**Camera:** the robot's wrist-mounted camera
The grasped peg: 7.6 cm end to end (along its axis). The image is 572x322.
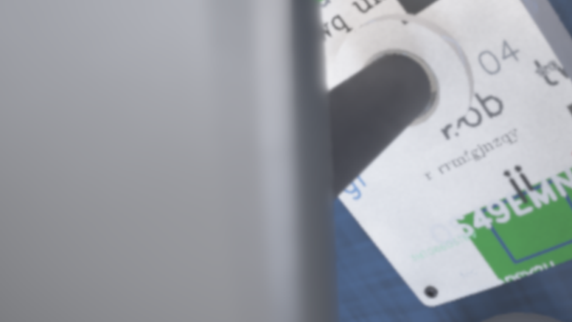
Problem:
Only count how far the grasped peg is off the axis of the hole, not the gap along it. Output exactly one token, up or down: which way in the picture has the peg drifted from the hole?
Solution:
up
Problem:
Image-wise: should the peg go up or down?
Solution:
Down
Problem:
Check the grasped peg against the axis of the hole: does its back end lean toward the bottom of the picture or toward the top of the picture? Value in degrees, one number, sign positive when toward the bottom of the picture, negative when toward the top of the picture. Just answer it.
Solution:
-5
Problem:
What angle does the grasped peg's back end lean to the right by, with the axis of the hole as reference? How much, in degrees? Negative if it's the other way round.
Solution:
-4
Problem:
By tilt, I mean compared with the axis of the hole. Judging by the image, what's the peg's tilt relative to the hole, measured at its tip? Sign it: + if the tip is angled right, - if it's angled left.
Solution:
4°
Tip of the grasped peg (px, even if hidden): (401, 84)
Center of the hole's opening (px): (398, 89)
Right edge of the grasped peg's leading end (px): (425, 89)
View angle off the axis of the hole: 30°
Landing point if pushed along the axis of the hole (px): (403, 82)
